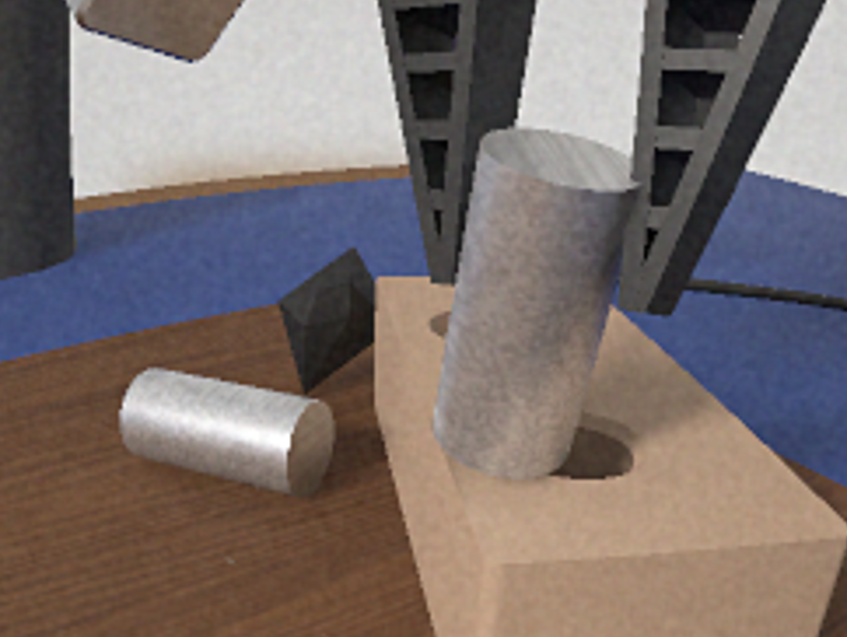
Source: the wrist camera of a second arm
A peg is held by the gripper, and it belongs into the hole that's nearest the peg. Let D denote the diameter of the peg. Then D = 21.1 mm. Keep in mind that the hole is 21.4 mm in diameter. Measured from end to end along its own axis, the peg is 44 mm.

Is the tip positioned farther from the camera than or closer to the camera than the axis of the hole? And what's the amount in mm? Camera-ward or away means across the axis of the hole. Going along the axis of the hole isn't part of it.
closer, 7.7 mm

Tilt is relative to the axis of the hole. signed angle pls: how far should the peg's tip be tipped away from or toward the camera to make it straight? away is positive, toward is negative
-11°
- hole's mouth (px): (570, 441)
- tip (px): (501, 432)
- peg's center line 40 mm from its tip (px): (557, 184)
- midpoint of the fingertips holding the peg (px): (547, 298)
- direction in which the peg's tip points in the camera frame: [-0.15, 0.75, 0.64]
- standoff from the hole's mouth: 3.9 mm
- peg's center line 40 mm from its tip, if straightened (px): (523, 165)
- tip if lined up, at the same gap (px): (572, 419)
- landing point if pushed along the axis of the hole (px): (500, 455)
